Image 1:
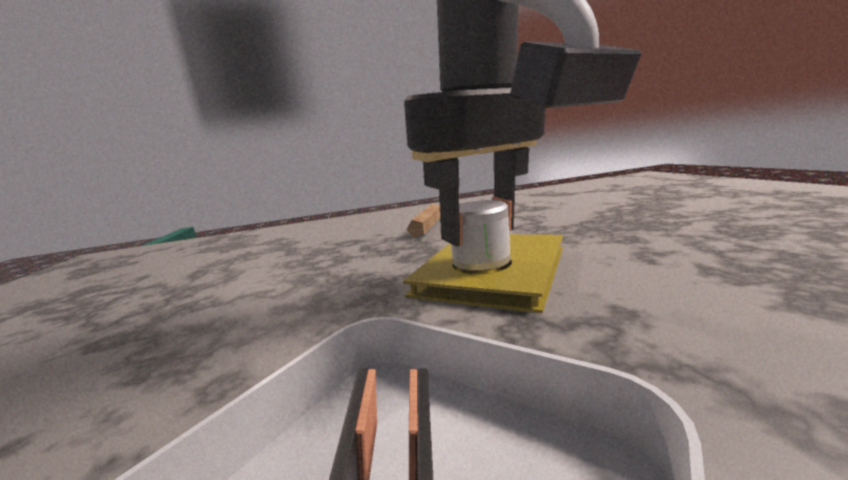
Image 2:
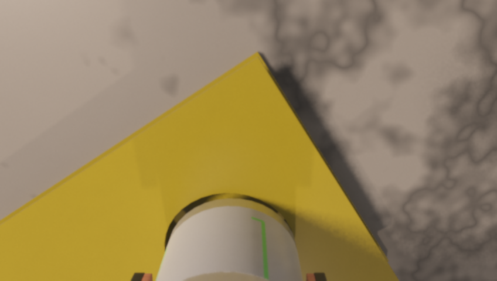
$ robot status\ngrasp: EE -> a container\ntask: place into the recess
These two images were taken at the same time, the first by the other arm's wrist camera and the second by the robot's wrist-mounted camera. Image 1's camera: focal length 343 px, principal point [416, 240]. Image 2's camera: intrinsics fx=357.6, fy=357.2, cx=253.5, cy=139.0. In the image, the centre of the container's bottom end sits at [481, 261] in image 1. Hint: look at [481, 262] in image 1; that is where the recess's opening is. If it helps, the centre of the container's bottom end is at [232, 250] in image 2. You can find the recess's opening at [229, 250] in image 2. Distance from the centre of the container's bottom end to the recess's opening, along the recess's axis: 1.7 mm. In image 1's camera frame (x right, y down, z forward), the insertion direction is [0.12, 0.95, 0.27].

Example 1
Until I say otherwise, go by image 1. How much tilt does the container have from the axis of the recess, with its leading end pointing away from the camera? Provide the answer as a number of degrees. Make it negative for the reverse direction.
0
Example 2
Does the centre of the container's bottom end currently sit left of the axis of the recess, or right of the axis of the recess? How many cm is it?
0.02 cm left
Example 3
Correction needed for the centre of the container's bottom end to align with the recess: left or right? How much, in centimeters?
0.02 cm right
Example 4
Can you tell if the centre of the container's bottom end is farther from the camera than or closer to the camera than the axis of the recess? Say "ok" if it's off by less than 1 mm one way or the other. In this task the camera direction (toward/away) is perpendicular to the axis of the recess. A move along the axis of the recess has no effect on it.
Closer
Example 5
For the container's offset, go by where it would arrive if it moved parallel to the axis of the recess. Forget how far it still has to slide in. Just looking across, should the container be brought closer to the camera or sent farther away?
farther away
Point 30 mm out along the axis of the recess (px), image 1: [478, 226]
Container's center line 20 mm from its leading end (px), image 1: [479, 237]
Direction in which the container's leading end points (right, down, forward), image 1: [0.13, 0.95, 0.28]
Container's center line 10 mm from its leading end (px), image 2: [231, 269]
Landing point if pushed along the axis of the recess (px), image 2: [233, 247]
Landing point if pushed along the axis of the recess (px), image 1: [481, 263]
